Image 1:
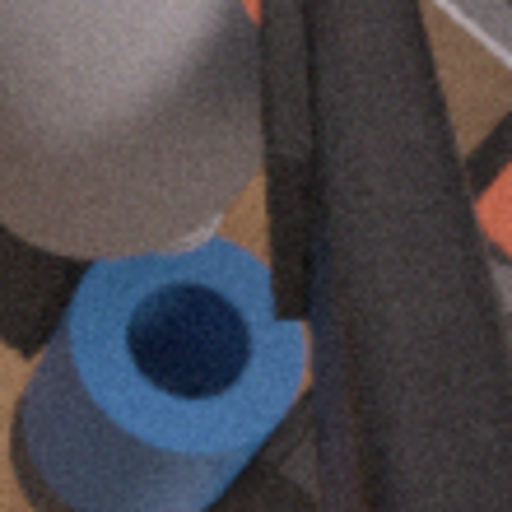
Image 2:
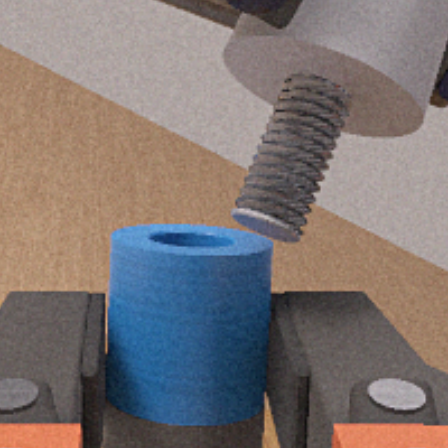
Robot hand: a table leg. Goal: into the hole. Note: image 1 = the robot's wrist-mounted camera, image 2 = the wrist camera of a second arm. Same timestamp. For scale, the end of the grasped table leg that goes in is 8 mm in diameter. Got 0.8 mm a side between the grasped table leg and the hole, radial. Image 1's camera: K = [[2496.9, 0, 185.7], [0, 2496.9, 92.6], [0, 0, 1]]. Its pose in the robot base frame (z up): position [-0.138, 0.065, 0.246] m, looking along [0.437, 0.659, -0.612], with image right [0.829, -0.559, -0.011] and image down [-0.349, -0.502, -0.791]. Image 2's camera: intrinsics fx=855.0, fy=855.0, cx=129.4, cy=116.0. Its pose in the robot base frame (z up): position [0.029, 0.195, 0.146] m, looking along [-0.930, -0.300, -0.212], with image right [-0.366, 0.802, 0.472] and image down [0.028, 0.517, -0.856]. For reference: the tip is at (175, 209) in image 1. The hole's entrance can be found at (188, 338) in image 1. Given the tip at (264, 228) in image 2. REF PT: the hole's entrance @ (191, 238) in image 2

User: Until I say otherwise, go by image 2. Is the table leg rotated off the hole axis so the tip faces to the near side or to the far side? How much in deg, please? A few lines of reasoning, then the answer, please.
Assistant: If it were straight, the table leg would be seen about 80° from end-on
It's seen about 101° from end-on
Its rear end leans 101 - 80 = 21° to the far side, so its tip points to the near side
=> 21° to the near side
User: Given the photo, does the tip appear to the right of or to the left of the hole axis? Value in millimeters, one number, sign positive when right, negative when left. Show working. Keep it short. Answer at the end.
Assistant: Tip at (264, 228), hole at (191, 238)
Gap along the axis ≈ 2.5 mm
Pushed straight in, it lands at (263, 252)
Its miss has a component of 72.0 px right
Scale that way ≈ 9.28 px/mm
Offset = 72.0 / 9.28 = 7.8 mm
=> +7.8
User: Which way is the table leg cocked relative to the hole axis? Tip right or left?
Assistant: Left
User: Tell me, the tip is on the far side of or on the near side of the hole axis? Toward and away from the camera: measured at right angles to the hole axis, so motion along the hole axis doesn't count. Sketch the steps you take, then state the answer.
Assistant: Image 2: tip at (264, 228), hole at (191, 238)
Image 1: tip at (175, 209), hole at (188, 338)
Let g be the gap along the axis, d the offset away from image 2's camera, and s the offset to the right in image 2
s ≈ 7.8 mm
In image 2 it looks 1.4 mm out along the axis: 0.98 g + 0.18 d - 0.01 s = 1.4
In image 1 it looks 7.5 mm out along the axis: 0.46 g - 0.86 d + 0.21 s = 7.5
Solving: g = 2.5 mm, d = -5.5 mm
=> Near side
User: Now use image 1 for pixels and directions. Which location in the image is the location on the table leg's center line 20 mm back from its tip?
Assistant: (106, 88)
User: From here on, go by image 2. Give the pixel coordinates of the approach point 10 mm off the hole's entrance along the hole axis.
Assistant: (195, 149)
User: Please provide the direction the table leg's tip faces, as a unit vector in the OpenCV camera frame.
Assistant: [-0.40, 0.88, -0.25]
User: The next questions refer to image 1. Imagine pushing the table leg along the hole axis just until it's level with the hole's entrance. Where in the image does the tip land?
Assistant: (166, 223)
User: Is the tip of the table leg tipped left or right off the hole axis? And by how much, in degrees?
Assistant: 28° right
